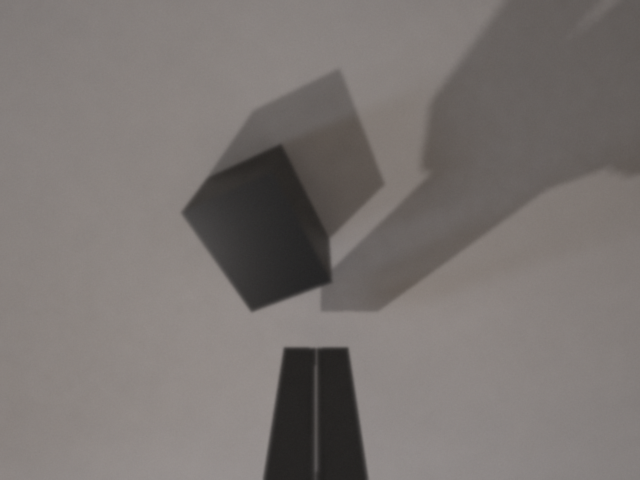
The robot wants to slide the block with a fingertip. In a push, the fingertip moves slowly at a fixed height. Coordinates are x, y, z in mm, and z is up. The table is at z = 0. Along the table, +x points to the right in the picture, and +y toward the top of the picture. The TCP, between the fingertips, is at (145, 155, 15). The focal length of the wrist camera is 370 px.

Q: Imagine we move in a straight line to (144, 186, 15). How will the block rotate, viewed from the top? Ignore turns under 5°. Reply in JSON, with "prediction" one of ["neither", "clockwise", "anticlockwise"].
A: {"prediction": "anticlockwise"}

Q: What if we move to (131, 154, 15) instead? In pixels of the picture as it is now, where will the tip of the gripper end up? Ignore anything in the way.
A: (268, 363)
